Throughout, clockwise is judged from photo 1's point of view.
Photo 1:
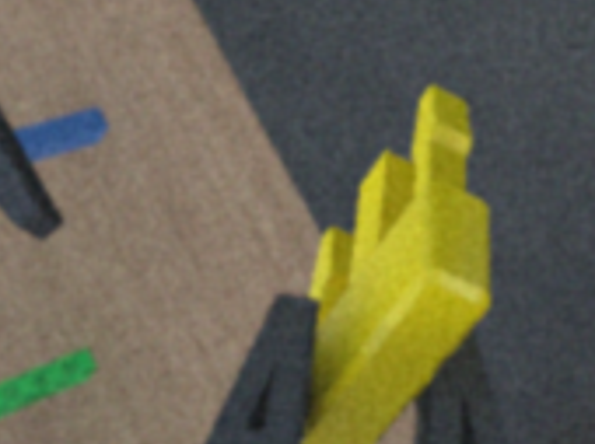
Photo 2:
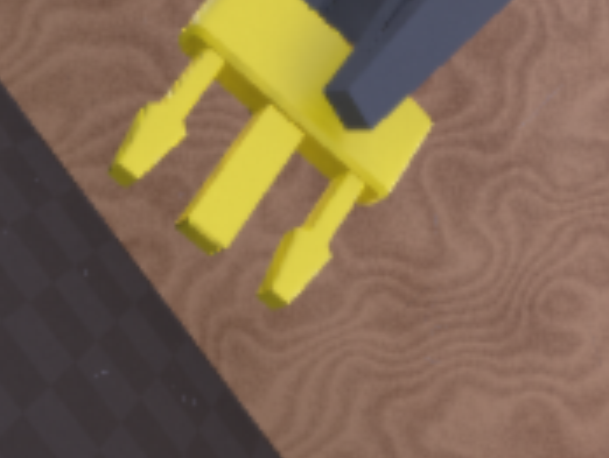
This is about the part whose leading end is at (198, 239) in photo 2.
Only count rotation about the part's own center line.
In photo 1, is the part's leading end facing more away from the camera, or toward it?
away
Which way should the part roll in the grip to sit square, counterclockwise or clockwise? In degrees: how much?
23° counterclockwise
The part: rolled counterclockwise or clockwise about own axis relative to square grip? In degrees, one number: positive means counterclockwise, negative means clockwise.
-23
